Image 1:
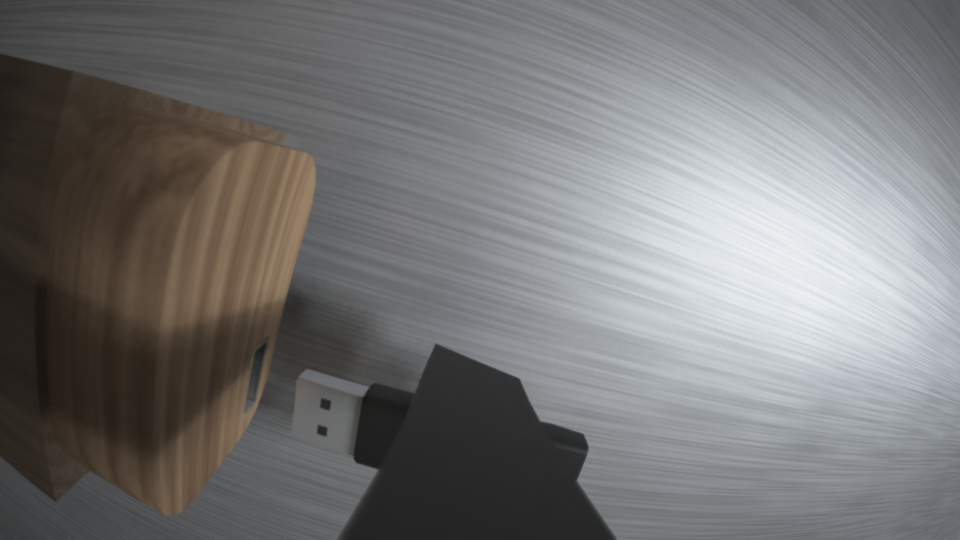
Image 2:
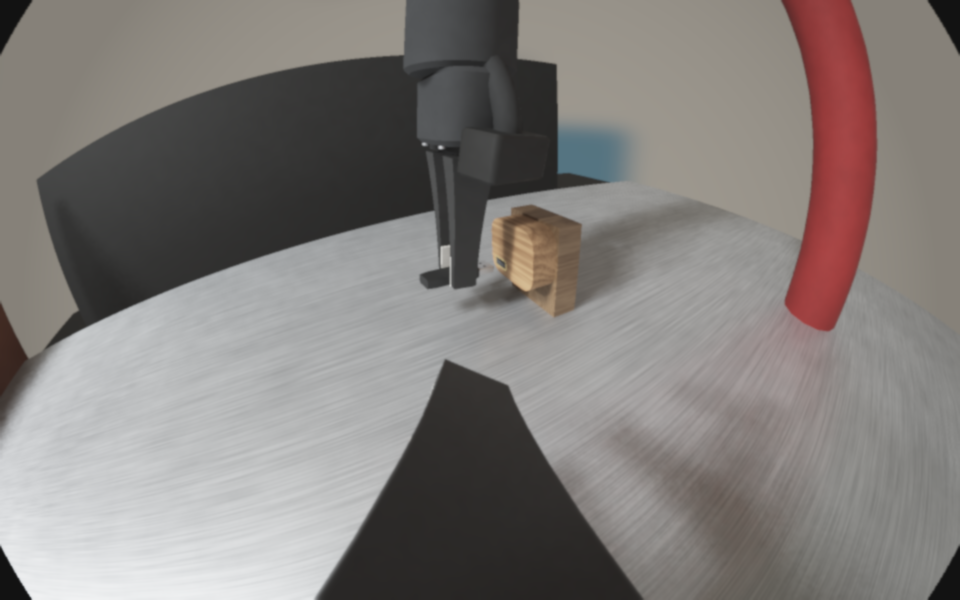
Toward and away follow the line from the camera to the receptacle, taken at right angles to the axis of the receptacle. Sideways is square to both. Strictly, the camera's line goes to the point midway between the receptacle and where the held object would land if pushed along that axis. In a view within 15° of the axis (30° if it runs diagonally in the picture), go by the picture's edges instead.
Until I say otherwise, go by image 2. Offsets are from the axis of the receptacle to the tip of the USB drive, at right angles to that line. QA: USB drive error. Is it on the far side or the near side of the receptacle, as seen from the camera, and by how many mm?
Far side, 2.5 mm

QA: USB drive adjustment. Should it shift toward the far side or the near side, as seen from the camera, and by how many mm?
Near side, 2.5 mm

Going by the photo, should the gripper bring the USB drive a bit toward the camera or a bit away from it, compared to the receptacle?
A bit toward the camera, 2.5 mm.

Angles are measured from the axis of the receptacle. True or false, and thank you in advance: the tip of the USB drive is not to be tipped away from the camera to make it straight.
True

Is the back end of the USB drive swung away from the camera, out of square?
No

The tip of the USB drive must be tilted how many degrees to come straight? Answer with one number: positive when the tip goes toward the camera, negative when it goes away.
+8°
